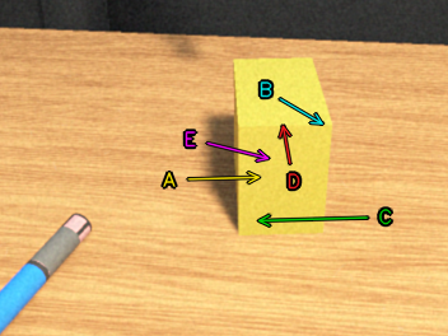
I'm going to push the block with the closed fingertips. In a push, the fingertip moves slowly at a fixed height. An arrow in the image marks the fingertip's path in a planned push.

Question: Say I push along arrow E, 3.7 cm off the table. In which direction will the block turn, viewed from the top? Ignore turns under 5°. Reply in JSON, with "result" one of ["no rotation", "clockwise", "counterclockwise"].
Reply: {"result": "counterclockwise"}
